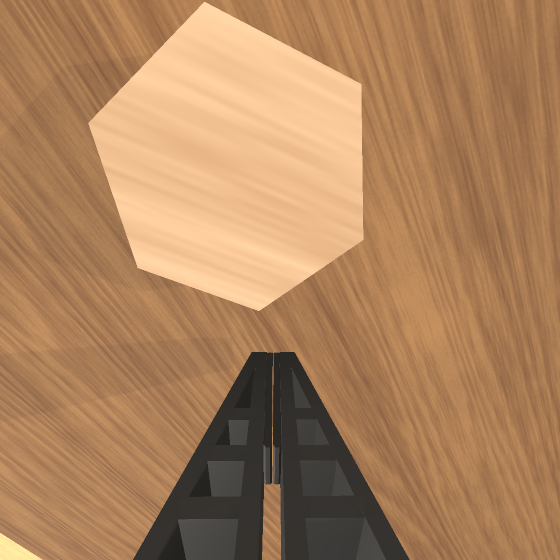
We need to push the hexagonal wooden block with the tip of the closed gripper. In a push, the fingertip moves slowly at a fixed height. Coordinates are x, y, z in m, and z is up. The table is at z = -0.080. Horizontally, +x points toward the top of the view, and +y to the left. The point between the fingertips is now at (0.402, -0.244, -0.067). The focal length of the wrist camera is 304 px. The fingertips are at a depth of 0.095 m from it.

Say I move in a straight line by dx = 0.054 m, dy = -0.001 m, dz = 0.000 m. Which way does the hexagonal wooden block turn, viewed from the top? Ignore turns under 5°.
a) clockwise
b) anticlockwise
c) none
b

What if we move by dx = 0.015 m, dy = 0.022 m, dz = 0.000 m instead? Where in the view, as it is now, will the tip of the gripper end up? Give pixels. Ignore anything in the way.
(197, 329)

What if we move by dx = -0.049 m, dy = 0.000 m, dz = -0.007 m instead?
(274, 455)

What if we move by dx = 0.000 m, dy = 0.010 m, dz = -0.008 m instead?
(243, 353)
